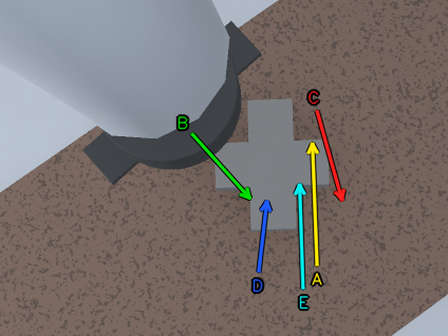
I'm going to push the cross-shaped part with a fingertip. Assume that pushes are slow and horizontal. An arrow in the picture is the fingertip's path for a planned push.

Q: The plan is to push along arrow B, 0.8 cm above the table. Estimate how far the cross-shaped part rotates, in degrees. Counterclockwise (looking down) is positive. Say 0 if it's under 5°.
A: 37
